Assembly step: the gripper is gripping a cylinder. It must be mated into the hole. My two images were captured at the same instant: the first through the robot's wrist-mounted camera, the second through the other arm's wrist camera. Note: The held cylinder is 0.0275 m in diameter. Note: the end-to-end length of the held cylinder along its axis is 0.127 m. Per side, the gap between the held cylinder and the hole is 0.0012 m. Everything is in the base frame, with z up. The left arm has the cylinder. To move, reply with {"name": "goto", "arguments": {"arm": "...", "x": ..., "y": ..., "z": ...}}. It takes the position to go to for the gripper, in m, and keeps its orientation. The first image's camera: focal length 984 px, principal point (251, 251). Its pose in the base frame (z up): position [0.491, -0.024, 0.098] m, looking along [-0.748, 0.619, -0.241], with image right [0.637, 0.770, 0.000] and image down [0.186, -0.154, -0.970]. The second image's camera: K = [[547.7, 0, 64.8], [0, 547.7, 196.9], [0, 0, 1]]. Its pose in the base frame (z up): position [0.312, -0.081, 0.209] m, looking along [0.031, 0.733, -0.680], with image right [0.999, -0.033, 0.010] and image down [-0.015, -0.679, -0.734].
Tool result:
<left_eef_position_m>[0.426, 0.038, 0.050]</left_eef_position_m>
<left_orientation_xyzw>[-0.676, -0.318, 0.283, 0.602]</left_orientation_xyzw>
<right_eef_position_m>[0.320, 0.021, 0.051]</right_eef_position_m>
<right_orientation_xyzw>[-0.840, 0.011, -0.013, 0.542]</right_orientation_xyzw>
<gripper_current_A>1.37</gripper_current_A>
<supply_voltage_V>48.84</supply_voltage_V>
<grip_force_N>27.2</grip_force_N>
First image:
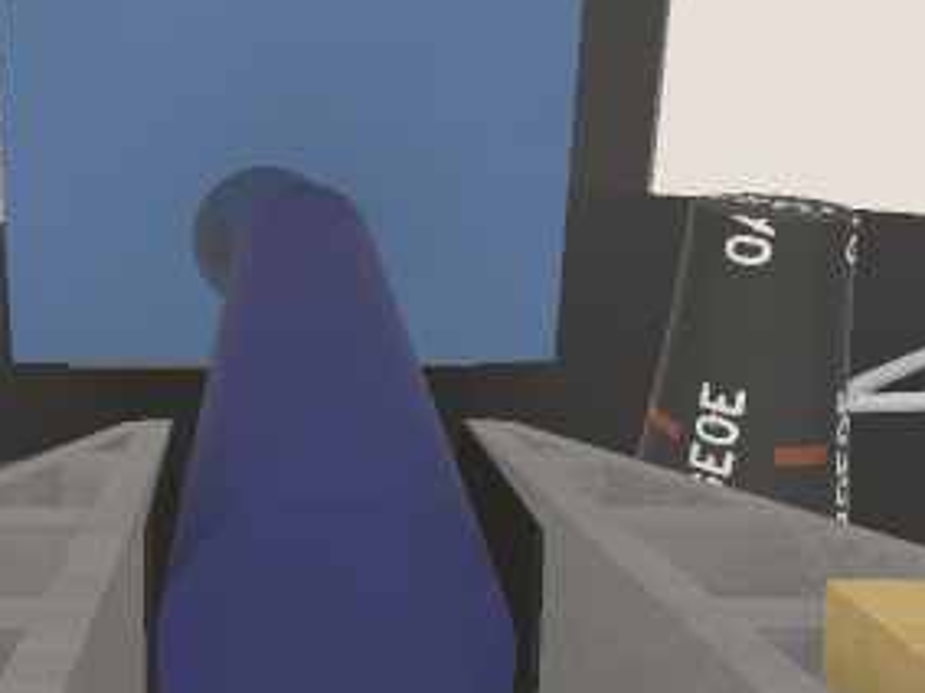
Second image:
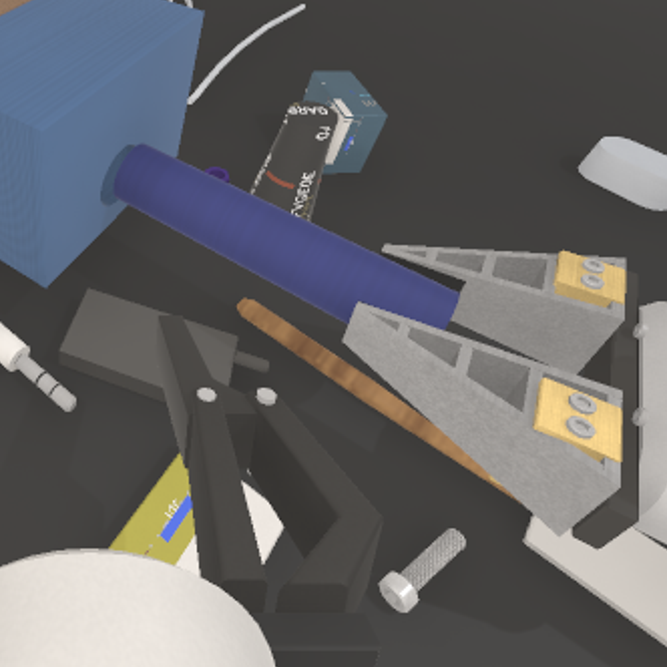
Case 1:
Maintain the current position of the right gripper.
{"name": "goto", "arguments": {"arm": "right", "x": 0.320, "y": 0.021, "z": 0.051}}
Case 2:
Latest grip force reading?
27.2 N
